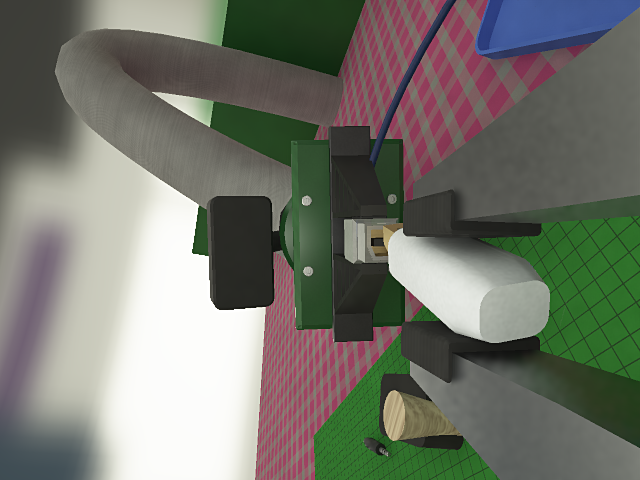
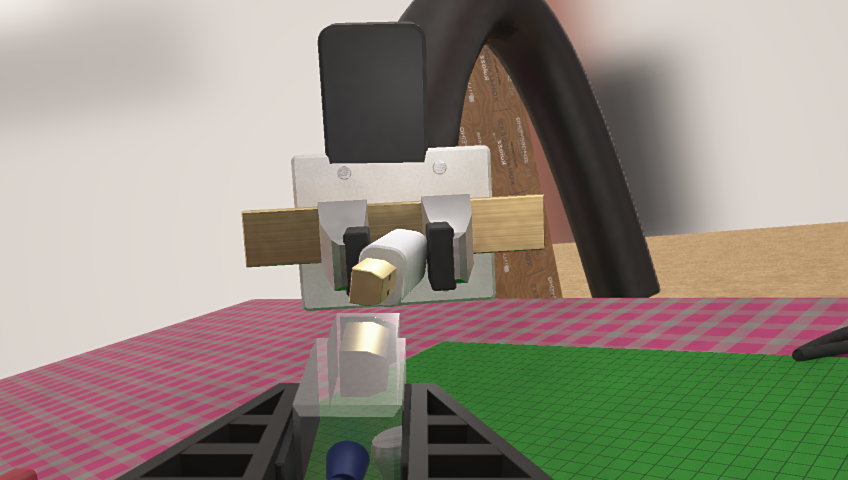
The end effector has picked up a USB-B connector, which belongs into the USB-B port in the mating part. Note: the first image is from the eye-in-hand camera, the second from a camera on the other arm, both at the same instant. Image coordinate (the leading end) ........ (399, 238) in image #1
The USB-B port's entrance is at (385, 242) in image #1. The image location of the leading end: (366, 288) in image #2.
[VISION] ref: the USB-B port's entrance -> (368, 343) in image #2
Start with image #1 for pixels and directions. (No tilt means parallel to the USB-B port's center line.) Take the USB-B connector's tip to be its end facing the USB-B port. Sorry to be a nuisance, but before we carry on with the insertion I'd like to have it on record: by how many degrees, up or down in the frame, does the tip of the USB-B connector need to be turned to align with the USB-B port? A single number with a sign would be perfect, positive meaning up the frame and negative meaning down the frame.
-12°
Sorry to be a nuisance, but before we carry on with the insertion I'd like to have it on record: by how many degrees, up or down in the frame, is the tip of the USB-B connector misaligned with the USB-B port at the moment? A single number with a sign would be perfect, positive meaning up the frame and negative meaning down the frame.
+12°
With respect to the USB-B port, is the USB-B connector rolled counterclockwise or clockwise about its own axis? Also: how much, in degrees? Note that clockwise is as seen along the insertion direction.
Counterclockwise, 6°
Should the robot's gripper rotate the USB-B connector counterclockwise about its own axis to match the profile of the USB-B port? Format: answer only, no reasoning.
No
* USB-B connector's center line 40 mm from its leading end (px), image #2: (407, 254)
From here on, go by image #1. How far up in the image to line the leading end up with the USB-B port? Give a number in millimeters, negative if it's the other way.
-2.2
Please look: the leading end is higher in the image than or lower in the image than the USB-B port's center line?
Higher
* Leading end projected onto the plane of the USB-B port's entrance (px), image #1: (378, 235)
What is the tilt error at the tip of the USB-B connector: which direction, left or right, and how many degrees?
Left, 7°
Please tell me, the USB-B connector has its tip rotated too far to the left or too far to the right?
Too far to the left.
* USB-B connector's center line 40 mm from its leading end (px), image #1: (499, 302)
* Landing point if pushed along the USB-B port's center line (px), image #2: (355, 333)
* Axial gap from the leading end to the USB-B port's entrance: 23.8 mm
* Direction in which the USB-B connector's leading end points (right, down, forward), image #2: [-0.20, 0.16, -0.97]
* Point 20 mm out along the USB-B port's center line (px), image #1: (403, 246)
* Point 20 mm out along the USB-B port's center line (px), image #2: (375, 303)
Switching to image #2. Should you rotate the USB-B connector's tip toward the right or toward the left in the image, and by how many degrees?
Toward the right, 13°
